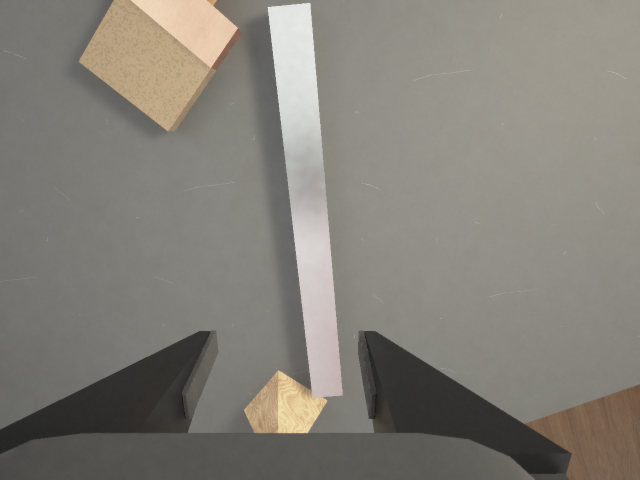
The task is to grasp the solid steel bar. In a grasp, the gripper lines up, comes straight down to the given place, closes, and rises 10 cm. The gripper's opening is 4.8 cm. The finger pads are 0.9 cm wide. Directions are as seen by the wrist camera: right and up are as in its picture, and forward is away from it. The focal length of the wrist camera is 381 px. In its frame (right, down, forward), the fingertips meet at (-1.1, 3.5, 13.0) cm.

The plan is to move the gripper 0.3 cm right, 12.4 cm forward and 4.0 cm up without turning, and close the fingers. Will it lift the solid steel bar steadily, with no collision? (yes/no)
yes
